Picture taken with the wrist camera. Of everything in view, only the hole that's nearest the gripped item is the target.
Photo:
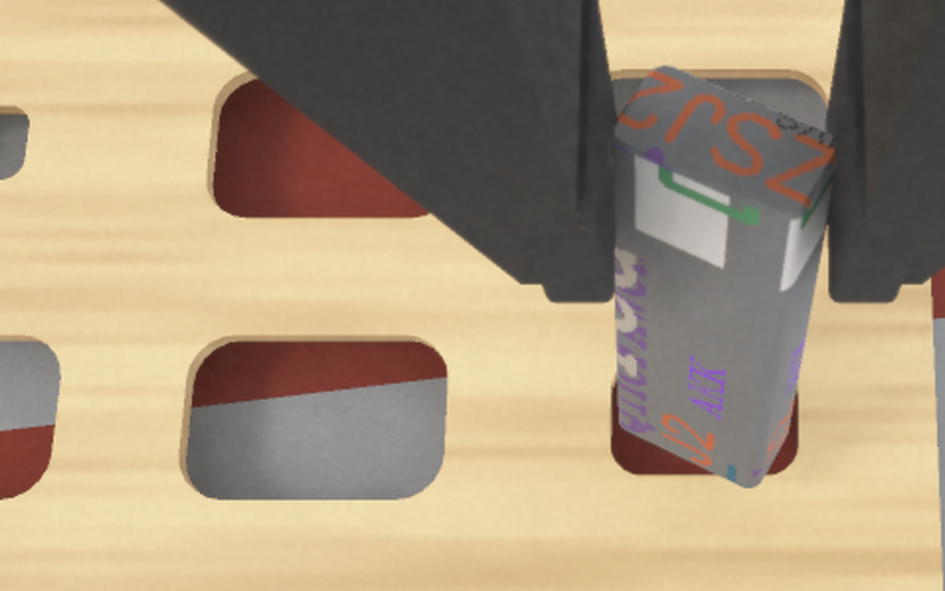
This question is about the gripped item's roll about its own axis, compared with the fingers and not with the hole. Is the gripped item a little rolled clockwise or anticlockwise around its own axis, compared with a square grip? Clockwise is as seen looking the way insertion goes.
clockwise
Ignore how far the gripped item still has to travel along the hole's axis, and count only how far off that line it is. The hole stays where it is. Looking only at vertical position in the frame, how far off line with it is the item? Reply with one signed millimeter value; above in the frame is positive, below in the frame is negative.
-4 mm
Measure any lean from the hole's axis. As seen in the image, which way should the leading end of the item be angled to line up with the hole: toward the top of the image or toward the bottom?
top
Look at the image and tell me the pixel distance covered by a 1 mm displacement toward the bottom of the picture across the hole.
7.7
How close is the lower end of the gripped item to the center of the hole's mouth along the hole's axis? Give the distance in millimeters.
Can't tell exactly when looking along the axis: roughly 0 to 19 mm. A look from the side would help.
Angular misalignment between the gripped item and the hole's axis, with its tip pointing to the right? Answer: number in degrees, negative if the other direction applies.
-3
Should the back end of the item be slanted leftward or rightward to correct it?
It should be slanted leftward.
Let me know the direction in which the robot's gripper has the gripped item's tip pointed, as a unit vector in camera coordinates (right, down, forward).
[-0.04, 0.49, 0.87]
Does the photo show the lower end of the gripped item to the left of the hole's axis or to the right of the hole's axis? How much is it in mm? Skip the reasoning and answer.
0 mm
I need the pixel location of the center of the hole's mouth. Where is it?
[704, 416]
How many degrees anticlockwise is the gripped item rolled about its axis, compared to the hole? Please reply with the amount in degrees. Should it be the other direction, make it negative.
-27
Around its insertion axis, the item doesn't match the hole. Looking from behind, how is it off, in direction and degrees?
Clockwise by 27°
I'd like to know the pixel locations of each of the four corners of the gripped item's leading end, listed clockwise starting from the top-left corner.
[656, 364], [788, 427], [753, 490], [618, 424]
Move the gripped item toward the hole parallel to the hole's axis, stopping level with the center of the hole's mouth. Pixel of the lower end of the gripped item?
[704, 446]
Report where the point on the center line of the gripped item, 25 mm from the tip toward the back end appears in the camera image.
[711, 318]
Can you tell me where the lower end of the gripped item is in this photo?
[703, 425]
